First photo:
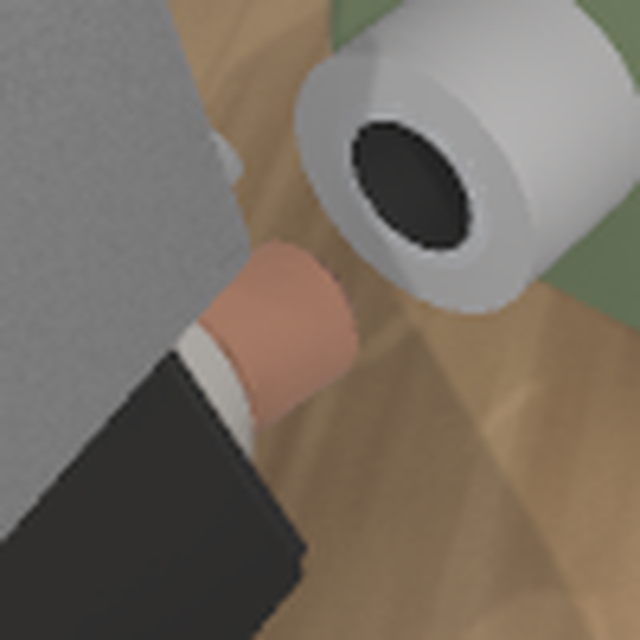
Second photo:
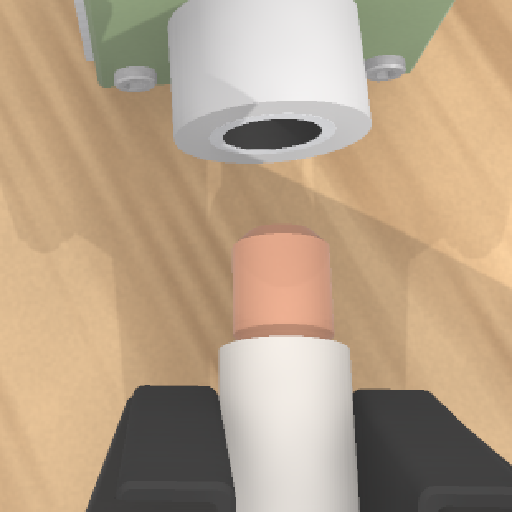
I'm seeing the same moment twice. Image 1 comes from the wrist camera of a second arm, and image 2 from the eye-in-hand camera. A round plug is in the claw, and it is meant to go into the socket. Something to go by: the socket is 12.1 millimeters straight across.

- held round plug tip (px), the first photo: [317, 299]
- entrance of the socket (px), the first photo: [410, 186]
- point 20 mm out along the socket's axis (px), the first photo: [238, 331]
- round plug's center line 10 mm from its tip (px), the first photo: [222, 361]
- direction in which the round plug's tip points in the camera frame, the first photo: [0.65, -0.54, 0.54]
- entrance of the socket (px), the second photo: [272, 134]
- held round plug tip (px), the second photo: [280, 234]
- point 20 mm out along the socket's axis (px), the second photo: [286, 299]
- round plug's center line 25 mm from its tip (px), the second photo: [287, 451]
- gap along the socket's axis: 12 mm
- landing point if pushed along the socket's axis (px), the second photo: [272, 142]
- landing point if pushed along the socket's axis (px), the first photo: [414, 217]
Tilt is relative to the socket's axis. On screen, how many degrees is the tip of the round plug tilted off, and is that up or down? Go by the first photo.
7°, down
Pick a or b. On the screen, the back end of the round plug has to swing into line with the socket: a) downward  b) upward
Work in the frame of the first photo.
a
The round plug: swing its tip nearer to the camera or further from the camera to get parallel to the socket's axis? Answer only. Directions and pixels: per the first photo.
nearer
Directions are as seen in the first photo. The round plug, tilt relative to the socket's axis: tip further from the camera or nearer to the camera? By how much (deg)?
further, 3 degrees
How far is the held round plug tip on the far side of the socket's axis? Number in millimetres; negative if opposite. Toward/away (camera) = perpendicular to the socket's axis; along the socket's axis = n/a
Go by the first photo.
2
